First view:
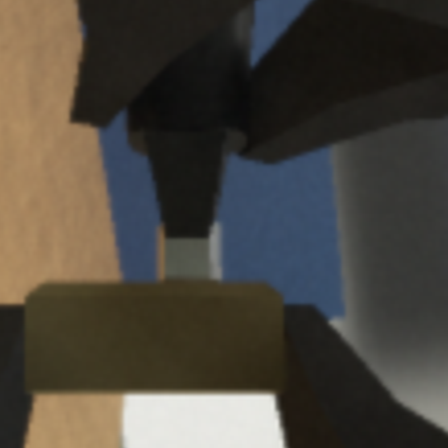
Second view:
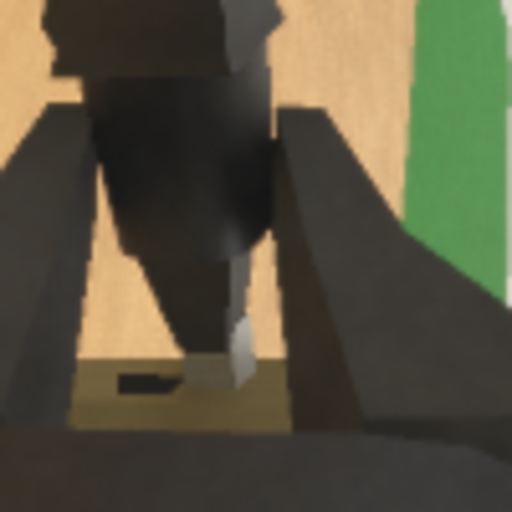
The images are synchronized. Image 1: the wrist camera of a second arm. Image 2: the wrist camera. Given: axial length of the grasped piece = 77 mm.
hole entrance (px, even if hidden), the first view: (125, 286)
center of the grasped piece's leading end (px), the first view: (188, 279)
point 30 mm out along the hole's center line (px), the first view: (126, 104)
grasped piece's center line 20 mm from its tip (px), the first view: (187, 157)
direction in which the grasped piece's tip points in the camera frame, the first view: [0.00, 0.99, -0.16]
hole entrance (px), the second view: (148, 384)
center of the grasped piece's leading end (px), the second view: (216, 379)
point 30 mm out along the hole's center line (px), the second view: (116, 186)
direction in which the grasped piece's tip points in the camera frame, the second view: [0.13, 0.94, 0.31]
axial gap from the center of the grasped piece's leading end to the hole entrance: 1.1 mm
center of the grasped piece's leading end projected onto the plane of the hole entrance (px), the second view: (217, 386)
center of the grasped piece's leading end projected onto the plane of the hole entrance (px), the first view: (188, 286)
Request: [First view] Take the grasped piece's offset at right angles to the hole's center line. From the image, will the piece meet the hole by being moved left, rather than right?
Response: Yes
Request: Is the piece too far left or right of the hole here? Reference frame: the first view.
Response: right
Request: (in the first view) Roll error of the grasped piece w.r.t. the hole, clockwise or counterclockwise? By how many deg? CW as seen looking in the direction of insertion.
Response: Unclear from this view: probably between 10° clockwise and 19° counterclockwise. A closer look or another angle would help.
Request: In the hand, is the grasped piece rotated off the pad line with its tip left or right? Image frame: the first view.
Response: right
